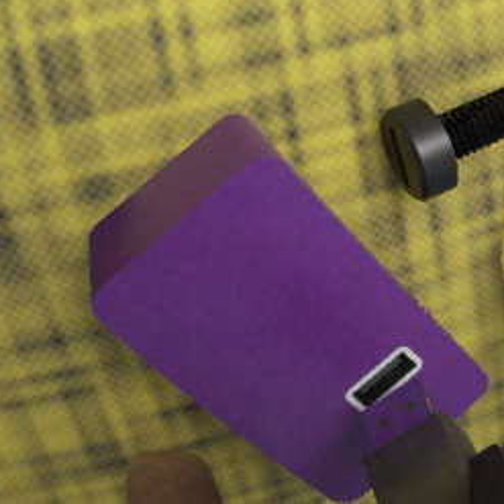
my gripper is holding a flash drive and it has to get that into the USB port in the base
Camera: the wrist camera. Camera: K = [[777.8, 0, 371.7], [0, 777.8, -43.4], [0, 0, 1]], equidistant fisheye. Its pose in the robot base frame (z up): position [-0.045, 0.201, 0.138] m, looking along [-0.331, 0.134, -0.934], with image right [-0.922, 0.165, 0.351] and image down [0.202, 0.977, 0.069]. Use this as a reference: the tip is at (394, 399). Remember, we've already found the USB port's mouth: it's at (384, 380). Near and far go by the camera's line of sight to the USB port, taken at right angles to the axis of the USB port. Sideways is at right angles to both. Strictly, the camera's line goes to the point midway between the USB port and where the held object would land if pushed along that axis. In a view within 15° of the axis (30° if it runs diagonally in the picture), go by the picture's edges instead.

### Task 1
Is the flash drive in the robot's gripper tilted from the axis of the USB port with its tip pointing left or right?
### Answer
right
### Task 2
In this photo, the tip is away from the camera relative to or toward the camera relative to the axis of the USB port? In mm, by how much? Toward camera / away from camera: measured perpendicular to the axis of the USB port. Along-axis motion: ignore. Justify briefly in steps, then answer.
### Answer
Tip at (394, 399), USB port at (384, 380)
Gap along the axis ≈ 7.7 mm
Pushed straight in, it lands at (378, 376)
Its miss has a component of 6.2 px toward the camera
Scale that way ≈ 4.06 px/mm
Offset = 6.2 / 4.06 = 1.5 mm
=> 1.5 mm toward
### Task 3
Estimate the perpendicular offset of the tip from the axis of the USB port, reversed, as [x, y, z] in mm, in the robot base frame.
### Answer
[-0.9, 1.3, 0.0]
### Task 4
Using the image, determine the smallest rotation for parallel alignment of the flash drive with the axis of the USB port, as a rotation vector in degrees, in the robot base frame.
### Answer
[6, -7, 0]
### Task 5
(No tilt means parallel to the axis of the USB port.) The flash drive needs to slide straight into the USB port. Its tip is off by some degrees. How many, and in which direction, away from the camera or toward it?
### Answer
3 degrees, toward the camera.
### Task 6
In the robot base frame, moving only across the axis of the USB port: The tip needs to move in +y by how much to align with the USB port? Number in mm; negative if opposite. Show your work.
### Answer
Move right ≈ 0.5 mm, along [-0.96, -0.29, 0.00]
Move away from the camera ≈ 1.5 mm, along [-0.29, 0.96, 0.00]
y: 0.5 × -0.29 + 1.5 × 0.96 = 1.3 mm
=> 1.3
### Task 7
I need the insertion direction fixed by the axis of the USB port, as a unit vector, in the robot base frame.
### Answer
[0.00, 0.00, -1.00]
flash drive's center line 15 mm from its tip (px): (419, 458)
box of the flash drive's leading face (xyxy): [359, 374, 429, 423]
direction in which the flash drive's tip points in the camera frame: [-0.24, -0.19, 0.95]
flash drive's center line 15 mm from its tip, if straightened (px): (430, 448)
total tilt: 9 degrees
